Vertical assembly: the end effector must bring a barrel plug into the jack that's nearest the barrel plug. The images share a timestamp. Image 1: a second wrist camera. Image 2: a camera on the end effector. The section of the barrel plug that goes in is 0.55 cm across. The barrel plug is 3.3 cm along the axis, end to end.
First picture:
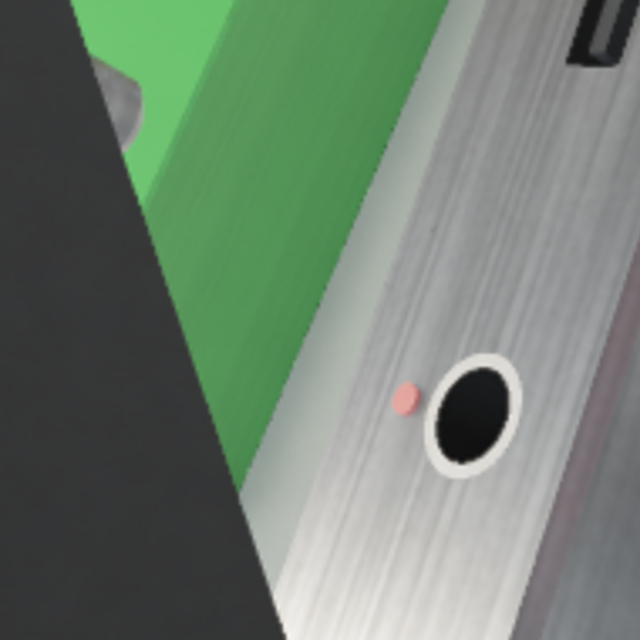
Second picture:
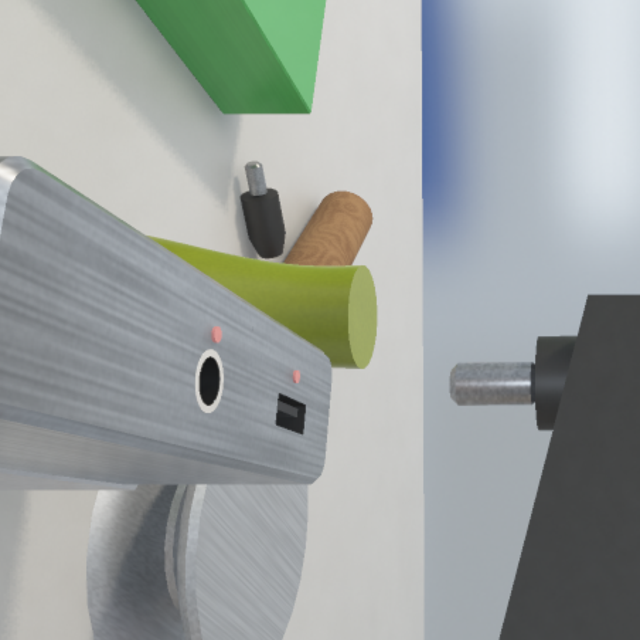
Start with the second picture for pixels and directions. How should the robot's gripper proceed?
Shift the barrel plug 5 mm towards the camera. Then guide it straight in.
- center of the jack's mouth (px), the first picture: (472, 415)
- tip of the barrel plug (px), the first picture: (121, 128)
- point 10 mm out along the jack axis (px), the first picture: (347, 345)
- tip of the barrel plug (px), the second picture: (452, 384)
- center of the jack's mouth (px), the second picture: (209, 381)
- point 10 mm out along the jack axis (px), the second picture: (291, 381)
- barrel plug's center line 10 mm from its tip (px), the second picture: (530, 383)
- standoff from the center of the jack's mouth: 29 mm
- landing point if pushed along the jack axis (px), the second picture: (225, 384)
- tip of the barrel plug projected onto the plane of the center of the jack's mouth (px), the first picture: (492, 340)
